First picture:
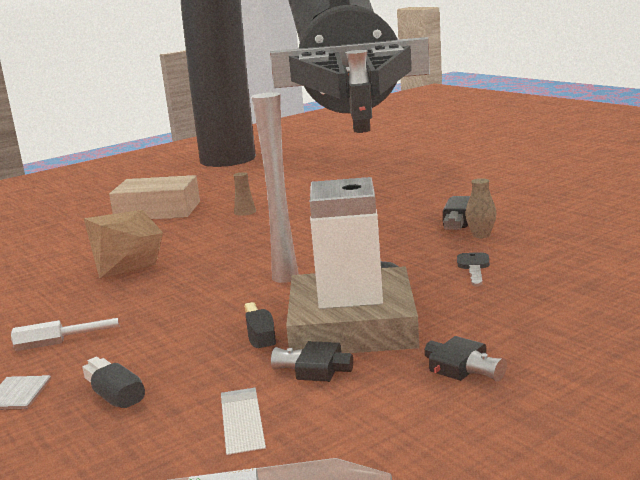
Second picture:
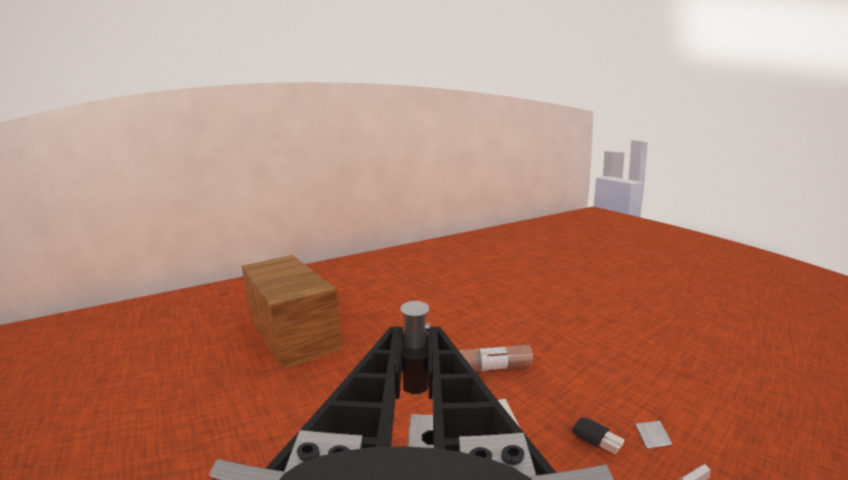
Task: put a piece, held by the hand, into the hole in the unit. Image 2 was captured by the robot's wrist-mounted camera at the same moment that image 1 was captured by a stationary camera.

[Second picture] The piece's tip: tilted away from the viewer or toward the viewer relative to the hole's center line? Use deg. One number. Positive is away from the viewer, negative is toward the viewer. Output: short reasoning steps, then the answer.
Tip at [415, 388]
30 mm back along its center line: [415, 329]
If it were straight, that would be at [415, 329]
The difference has a component of 0.0 px away from the viewer
At about 1.29 px/mm, that's 0.0 / 1.29 = 0.0 mm
Its tail end leans asin(0.0 / 30) = 0° that way
=> 0
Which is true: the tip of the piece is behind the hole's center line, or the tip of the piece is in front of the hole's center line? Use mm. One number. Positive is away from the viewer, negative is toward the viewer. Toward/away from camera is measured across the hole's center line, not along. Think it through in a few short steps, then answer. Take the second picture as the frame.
The second picture: tip at [415, 388], hole at [432, 437]
The first picture: tip at [362, 131], hole at [351, 187]
Let g be the gap along the axis, d the offset away from the second picture's camera, and s the offset to the right in the second picture
s ≈ -7.3 mm
In the second picture it looks 21.4 mm out along the axis: 0.68 g + 0.73 d + 0.02 s = 21.4
In the first picture it looks 28.0 mm out along the axis: 0.96 g - 0.28 d - 0.01 s = 28.0
Solving: g = 29.6 mm, d = 1.9 mm
=> +1.9
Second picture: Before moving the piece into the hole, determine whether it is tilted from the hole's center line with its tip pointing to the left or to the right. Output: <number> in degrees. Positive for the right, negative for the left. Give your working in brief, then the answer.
Tip at [415, 388]
30 mm back along its center line: [415, 329]
If it were straight, that would be at [415, 329]
The difference has a component of 0.0 px to the left
At about 2.55 px/mm, that's 0.0 / 2.55 = 0.0 mm
Its tail end leans asin(0.0 / 30) = 0° that way
=> 0
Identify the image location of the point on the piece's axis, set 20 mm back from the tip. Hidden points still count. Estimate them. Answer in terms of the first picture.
[359, 91]
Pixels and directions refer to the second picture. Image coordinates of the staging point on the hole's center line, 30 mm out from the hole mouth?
[432, 390]
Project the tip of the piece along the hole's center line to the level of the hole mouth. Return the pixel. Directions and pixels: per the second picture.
[416, 434]
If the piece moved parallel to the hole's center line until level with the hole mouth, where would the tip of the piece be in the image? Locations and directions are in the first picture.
[365, 186]
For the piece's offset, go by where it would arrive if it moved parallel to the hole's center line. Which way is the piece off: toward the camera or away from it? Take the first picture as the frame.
Toward the camera, 1.6 mm.
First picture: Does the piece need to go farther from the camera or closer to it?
Farther from the camera, by 1.6 mm.
